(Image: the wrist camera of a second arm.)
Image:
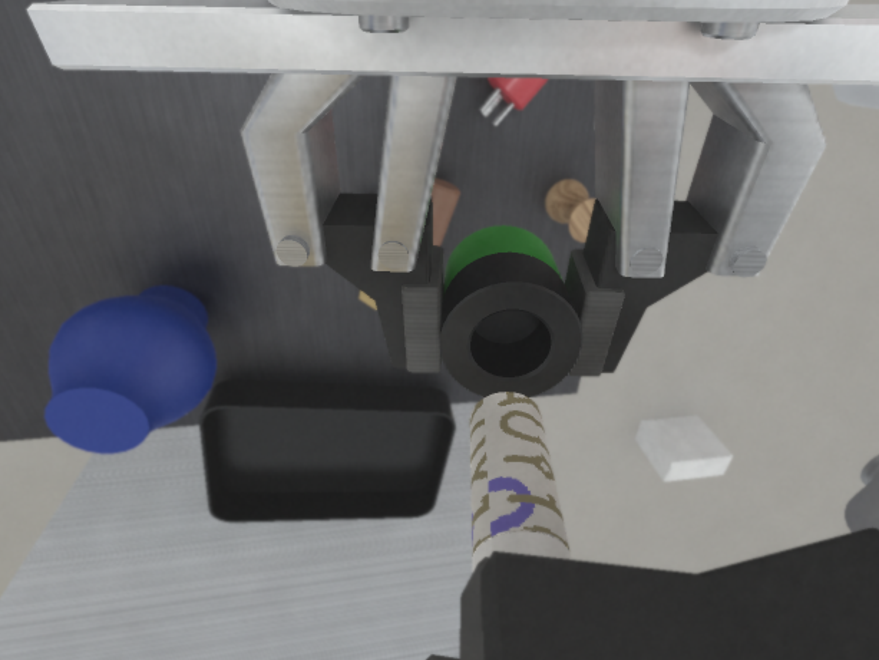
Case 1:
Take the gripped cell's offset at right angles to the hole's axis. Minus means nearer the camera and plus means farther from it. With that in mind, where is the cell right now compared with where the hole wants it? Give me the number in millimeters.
+4.3 mm
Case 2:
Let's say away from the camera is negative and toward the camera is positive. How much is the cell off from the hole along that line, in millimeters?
-4.3 mm
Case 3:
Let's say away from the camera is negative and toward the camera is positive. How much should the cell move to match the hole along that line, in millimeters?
+4.3 mm
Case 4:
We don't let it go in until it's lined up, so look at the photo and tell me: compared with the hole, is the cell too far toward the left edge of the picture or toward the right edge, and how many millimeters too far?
Toward the left edge, 2.3 mm
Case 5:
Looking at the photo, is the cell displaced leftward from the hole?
Yes
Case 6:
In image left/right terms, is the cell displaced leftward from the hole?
Yes
